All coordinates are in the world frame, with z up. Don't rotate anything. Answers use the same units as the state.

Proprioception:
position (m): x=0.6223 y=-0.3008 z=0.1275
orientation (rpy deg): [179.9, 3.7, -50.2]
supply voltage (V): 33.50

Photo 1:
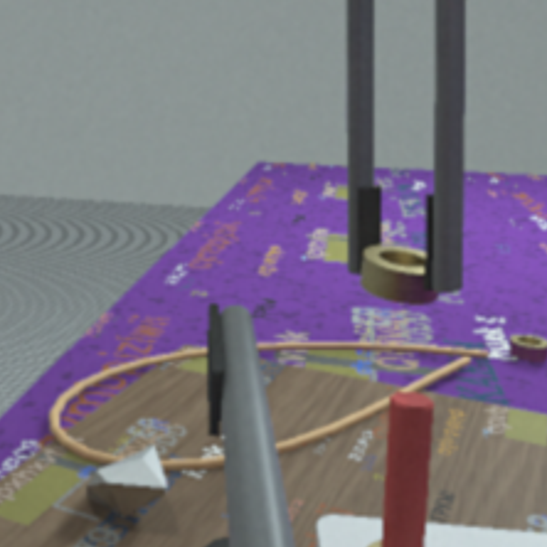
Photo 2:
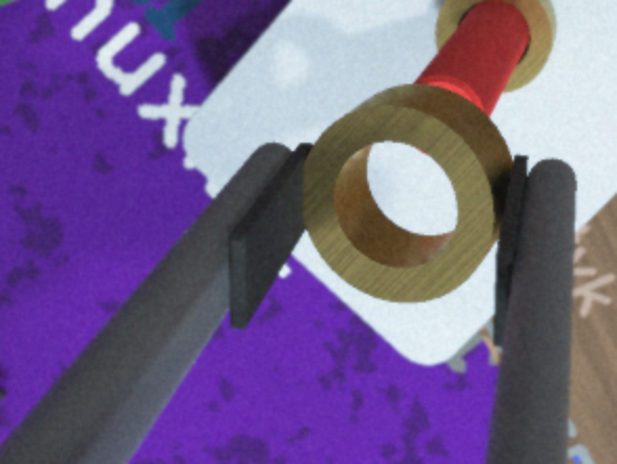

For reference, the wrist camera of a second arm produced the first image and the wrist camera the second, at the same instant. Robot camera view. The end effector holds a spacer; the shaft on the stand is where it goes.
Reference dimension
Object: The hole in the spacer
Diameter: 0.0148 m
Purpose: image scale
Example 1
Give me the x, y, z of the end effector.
x=0.6223 y=-0.3008 z=0.1275
